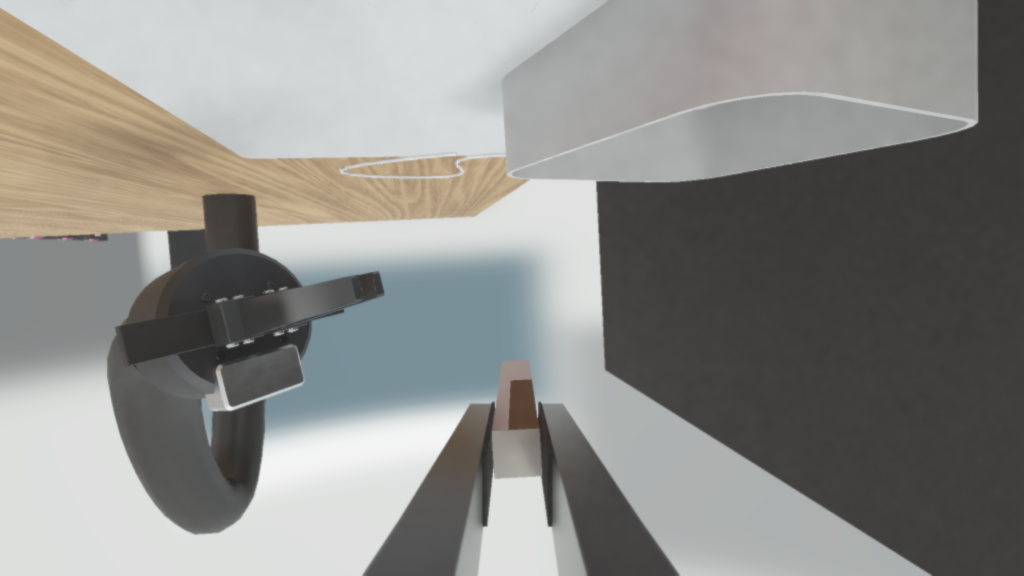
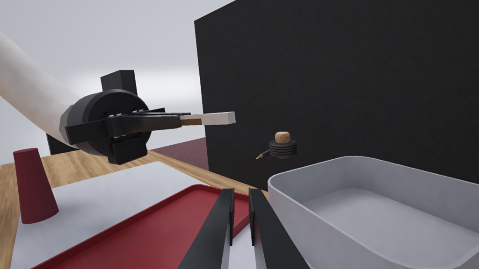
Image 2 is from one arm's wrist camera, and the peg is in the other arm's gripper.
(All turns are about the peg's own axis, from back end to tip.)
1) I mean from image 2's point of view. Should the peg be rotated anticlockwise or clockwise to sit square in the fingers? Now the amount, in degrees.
anticlockwise, 3°
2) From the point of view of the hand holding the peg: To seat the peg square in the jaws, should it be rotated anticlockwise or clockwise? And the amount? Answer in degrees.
clockwise, 3°
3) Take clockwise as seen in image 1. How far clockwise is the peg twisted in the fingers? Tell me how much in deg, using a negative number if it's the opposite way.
-3
